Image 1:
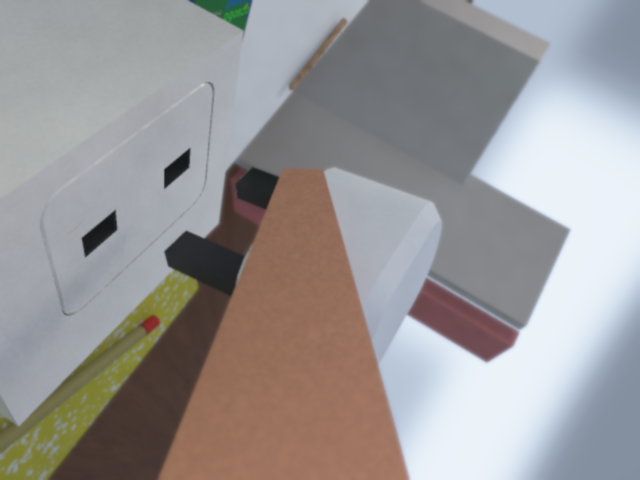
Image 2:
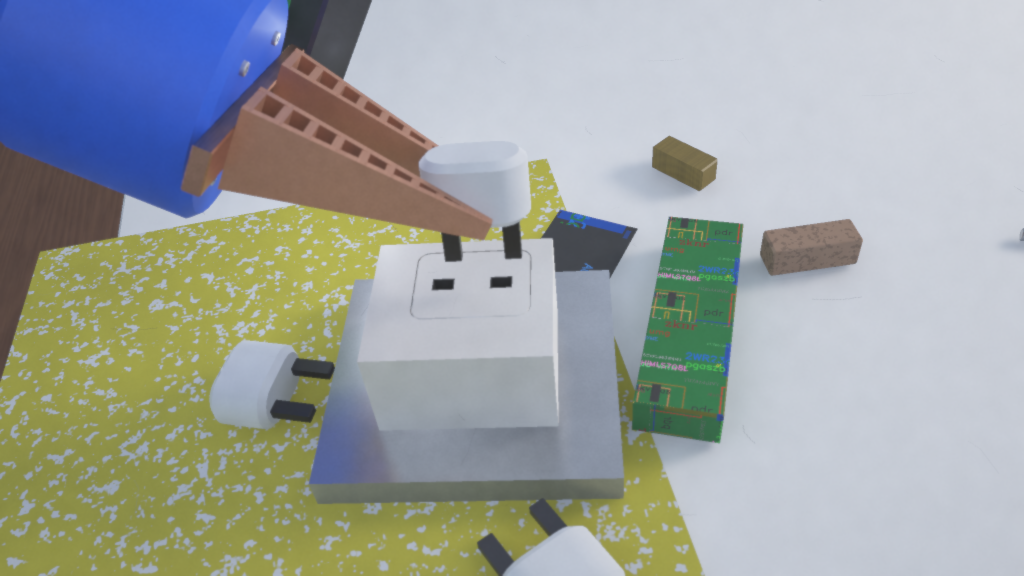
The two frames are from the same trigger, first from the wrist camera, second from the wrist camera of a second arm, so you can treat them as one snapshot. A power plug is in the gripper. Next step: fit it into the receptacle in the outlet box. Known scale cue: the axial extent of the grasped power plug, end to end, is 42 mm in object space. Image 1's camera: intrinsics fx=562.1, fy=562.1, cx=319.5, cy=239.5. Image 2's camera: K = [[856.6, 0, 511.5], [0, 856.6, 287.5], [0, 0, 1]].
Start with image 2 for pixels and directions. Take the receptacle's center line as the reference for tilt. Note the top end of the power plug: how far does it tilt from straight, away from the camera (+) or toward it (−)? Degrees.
14°
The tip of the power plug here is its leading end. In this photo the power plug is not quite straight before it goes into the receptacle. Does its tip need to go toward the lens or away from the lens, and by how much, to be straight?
Away from the lens, 14°
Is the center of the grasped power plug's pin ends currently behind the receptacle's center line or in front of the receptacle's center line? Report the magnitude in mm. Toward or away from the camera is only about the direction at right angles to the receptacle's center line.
0.8 mm in front
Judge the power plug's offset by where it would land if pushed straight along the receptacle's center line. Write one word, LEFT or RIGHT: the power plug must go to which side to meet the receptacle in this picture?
LEFT
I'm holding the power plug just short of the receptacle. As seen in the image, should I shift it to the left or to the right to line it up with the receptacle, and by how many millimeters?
To the left, 5.7 mm
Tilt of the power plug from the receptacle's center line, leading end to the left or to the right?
left
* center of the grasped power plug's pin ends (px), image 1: (211, 212)
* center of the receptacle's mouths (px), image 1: (141, 198)
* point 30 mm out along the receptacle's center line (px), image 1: (270, 278)
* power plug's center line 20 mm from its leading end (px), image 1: (298, 249)
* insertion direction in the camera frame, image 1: [-0.85, -0.51, 0.15]
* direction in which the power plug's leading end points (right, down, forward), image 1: [-0.87, -0.36, 0.33]
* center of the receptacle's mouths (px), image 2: (472, 283)
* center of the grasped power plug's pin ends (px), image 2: (483, 258)
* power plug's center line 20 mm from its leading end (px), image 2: (478, 209)
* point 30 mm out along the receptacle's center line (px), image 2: (462, 222)
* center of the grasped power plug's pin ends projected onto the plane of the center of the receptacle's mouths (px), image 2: (487, 282)
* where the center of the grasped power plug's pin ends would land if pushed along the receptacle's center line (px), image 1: (160, 181)
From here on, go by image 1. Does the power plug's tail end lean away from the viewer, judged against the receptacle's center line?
no
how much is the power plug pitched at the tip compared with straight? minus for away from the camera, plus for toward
-12°
